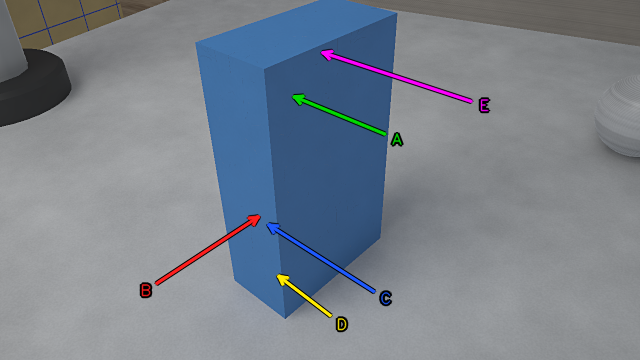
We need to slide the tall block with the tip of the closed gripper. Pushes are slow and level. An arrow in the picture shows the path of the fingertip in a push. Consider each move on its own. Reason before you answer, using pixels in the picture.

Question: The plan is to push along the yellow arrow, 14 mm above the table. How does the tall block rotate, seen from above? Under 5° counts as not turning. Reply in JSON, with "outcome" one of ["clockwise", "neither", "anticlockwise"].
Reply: Center of mass: (307, 160)
Path: (330, 315) to (278, 276)
Looking along the push, its line passes 25 mm left of the center of mass.
Pushing on the left turns it clockwise.
Answer: {"outcome": "clockwise"}

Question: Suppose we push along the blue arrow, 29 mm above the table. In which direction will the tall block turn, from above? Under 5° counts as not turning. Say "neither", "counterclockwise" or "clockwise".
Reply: Center of mass: (307, 160)
Path: (373, 291) to (269, 225)
Looking along the push, its line passes 19 mm left of the center of mass.
Pushing on the left turns it clockwise.
Answer: clockwise
